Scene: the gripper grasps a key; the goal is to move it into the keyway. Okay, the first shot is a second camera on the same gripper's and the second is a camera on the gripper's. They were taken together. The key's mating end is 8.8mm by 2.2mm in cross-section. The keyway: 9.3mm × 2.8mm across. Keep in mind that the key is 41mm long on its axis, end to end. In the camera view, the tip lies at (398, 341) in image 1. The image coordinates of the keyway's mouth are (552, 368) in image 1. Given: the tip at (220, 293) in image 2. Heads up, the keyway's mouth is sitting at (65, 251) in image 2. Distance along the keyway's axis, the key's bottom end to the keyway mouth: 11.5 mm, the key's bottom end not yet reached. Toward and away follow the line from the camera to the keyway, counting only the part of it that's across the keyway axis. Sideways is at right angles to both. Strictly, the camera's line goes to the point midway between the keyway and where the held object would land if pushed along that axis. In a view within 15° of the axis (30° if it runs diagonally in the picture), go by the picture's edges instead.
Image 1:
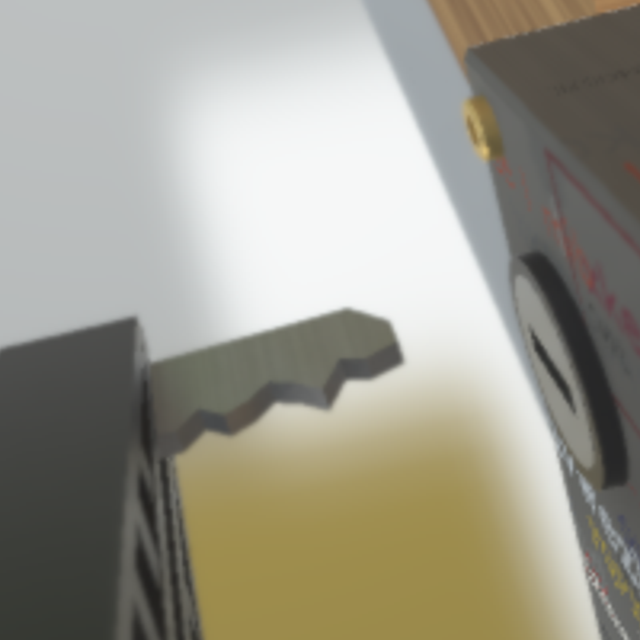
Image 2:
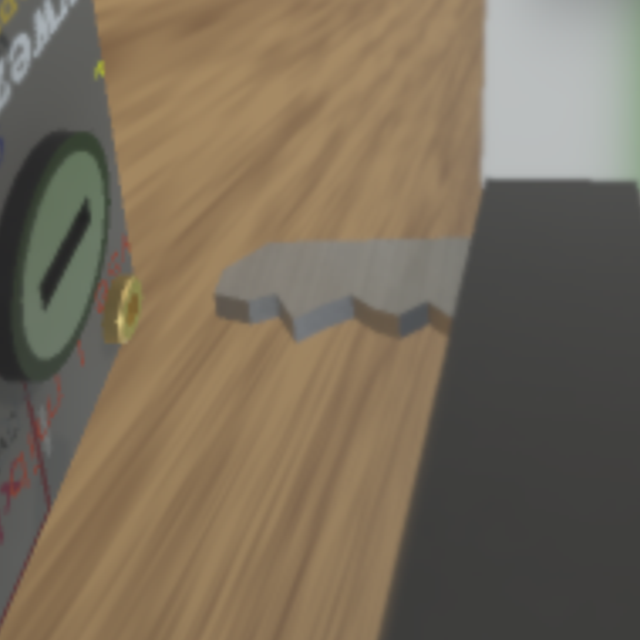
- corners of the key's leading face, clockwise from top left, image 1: (390, 319), (399, 340), (405, 362), (397, 341)
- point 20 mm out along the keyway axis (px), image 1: (312, 423)
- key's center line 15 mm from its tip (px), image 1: (224, 390)
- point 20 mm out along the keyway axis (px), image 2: (320, 255)
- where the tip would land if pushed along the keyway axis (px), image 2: (78, 290)
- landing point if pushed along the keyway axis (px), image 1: (535, 309)
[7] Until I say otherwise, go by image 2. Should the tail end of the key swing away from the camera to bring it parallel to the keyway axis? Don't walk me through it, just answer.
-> yes
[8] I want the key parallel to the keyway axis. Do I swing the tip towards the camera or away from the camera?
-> towards
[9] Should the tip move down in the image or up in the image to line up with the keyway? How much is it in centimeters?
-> 0.28 cm up
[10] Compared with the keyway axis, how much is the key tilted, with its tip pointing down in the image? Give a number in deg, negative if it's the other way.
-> 2
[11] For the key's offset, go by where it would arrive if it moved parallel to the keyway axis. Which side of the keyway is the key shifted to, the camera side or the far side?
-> The far side, 4.1 mm.
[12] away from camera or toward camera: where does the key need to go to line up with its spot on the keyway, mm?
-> toward camera, 4.1 mm
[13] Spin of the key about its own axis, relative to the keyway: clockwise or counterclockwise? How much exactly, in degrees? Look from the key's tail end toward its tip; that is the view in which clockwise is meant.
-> 6° clockwise
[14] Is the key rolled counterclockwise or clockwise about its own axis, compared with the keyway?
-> clockwise
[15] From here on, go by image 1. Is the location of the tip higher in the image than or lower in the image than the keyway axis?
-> higher
